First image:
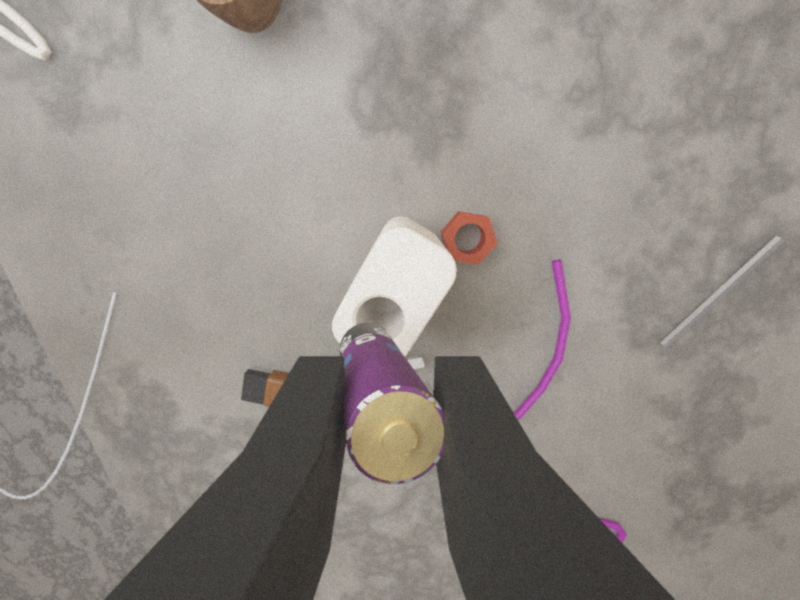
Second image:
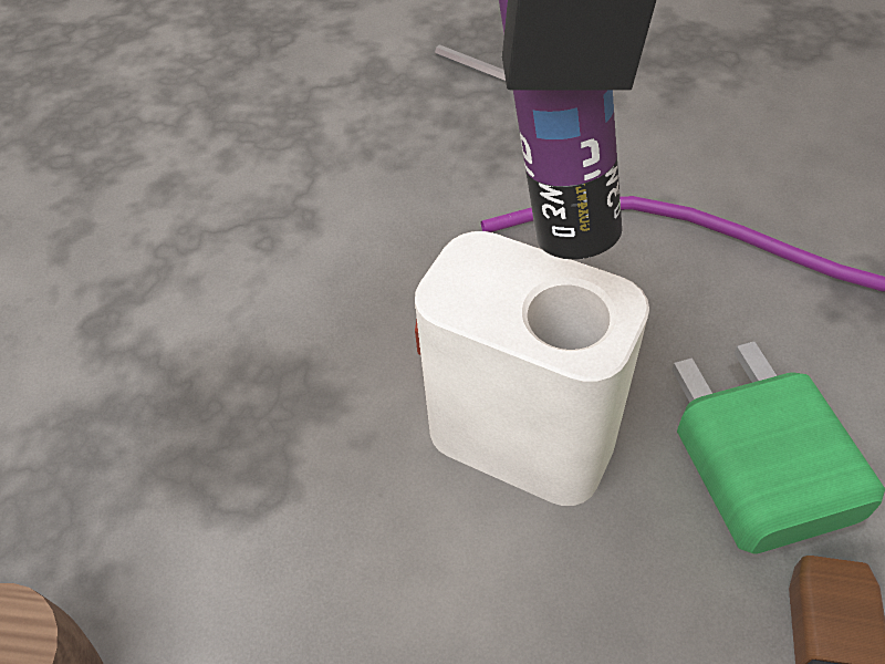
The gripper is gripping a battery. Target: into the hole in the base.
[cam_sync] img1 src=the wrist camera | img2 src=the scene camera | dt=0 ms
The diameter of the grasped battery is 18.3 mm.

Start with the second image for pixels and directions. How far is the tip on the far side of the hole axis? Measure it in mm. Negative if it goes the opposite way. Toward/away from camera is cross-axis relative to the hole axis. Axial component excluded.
-3
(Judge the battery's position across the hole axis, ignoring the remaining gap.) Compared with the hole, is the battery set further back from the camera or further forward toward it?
Further forward
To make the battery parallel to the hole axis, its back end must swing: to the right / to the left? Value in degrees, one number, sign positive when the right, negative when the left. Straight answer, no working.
+11
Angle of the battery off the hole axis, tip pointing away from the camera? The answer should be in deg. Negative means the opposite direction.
-8
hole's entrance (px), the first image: [380, 321]
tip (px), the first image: [366, 348]
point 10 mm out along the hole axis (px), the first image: [378, 329]
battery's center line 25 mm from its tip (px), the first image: [374, 370]
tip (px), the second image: [579, 233]
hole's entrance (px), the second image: [568, 312]
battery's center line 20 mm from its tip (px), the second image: [569, 154]
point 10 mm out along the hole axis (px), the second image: [572, 286]
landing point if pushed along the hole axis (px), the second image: [567, 322]
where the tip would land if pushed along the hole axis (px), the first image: [372, 319]
